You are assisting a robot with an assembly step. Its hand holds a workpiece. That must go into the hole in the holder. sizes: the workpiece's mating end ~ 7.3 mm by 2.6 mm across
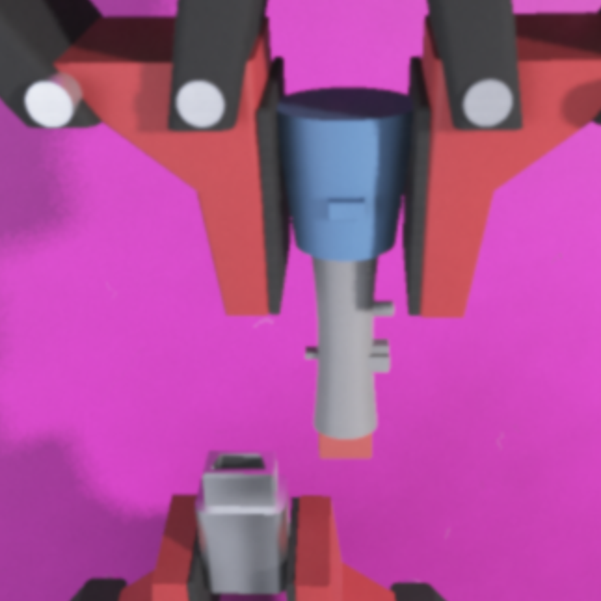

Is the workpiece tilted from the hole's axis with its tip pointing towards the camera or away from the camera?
towards

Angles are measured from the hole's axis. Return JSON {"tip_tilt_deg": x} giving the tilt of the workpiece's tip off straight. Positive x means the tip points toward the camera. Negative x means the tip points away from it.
{"tip_tilt_deg": 4.8}

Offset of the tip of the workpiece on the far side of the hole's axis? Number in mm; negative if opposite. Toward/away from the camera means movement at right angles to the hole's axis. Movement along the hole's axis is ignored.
-4.8

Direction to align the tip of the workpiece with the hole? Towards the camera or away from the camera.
away

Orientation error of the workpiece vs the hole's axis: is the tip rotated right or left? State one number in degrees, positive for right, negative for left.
0.2
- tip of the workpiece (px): [345, 453]
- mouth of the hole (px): [239, 462]
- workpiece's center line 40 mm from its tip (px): [345, 180]
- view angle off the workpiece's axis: 52.1°
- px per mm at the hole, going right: 6.8
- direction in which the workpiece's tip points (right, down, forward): [0.02, 0.88, 0.47]
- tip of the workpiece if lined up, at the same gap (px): [237, 434]
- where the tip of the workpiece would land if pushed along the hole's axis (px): [344, 481]
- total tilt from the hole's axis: 4.8°
